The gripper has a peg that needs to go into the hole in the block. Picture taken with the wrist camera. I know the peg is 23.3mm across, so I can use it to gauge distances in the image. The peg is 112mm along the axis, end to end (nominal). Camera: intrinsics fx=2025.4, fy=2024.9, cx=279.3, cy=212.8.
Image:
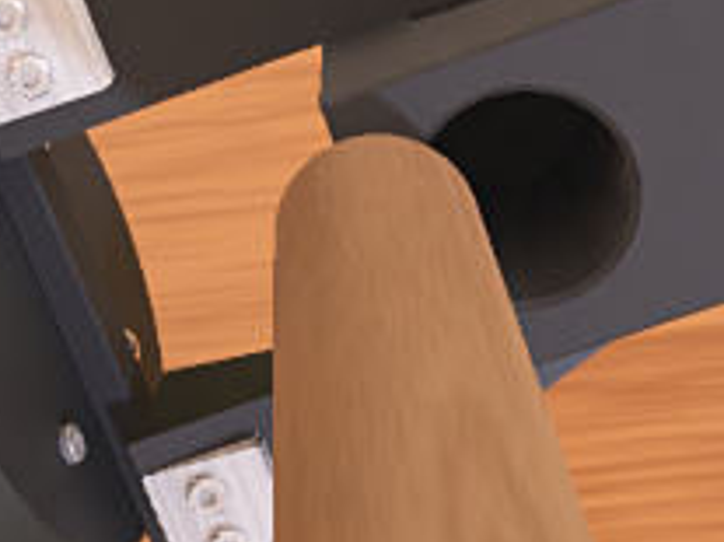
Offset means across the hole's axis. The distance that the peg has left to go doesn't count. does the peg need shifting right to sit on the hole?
yes
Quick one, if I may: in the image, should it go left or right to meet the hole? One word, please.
right
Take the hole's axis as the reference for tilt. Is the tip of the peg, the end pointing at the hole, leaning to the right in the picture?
No
